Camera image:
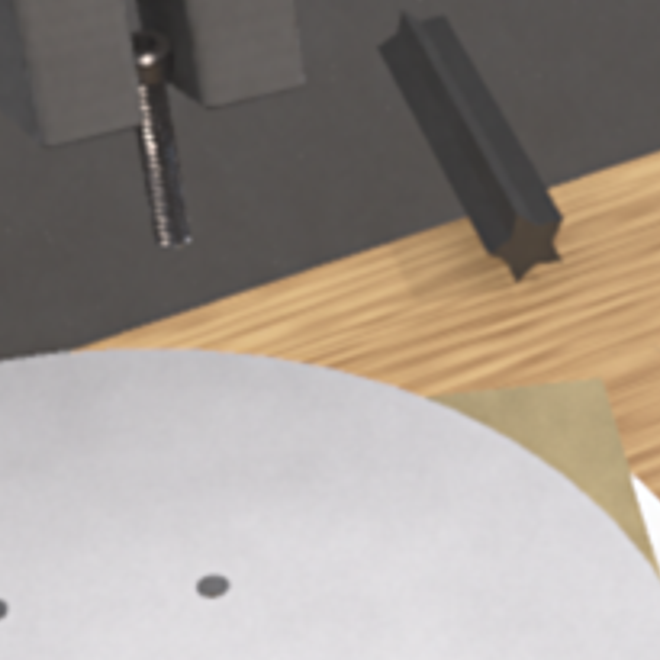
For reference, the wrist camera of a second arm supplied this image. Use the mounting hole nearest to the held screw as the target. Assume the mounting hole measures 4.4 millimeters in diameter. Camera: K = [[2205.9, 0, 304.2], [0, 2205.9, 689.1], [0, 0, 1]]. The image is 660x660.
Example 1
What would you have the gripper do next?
Swing the held screw's top 2 deg right, pivoting on its tip. Shift the held screw 2.0 mm farther from the camera. Then push it straight in.
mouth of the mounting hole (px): (212, 586)
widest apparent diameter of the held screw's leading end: 35 px
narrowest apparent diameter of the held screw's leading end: 20 px
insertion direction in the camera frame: [0.06, 0.69, 0.72]
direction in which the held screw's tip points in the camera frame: [0.10, 0.69, 0.72]

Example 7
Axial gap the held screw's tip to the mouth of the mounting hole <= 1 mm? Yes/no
no
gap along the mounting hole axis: 53.5 mm
